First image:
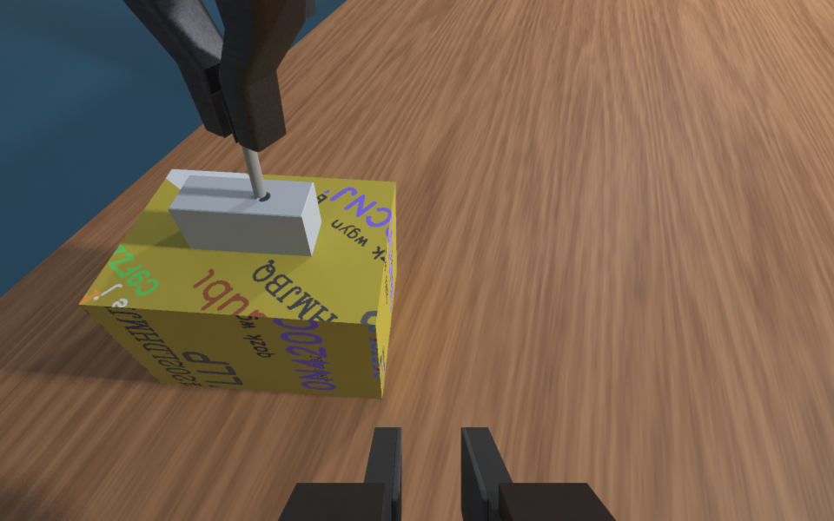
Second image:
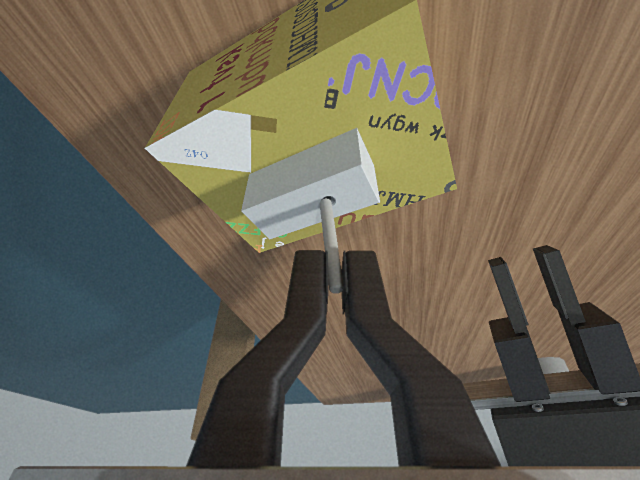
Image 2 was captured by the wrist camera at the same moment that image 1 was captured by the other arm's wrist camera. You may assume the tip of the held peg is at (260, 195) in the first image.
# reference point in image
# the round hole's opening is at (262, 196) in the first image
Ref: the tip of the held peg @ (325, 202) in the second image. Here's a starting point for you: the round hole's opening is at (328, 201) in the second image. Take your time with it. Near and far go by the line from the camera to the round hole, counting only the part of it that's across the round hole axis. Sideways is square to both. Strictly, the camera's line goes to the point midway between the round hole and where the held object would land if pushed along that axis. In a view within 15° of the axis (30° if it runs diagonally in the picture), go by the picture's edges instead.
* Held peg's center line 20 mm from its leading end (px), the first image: (250, 154)
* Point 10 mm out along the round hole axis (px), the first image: (256, 176)
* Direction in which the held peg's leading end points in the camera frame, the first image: [-0.10, 0.63, 0.77]
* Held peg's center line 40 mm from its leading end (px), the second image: (336, 289)
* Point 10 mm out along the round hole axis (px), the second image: (328, 220)
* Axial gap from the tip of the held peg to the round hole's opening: 0.3 mm
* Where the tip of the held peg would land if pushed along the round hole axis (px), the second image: (325, 201)
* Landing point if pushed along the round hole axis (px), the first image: (260, 195)

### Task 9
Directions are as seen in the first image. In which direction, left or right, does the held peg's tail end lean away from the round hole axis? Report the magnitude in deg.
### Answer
Right, 4 deg

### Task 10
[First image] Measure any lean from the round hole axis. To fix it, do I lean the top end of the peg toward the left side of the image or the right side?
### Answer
Left side

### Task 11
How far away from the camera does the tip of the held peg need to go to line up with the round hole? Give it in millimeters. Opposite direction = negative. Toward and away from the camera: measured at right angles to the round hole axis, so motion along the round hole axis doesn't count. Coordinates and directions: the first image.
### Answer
-1.0

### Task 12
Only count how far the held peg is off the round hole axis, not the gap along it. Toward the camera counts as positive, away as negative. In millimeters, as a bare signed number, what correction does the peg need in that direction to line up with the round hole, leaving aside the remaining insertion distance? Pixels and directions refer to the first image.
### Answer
1.0
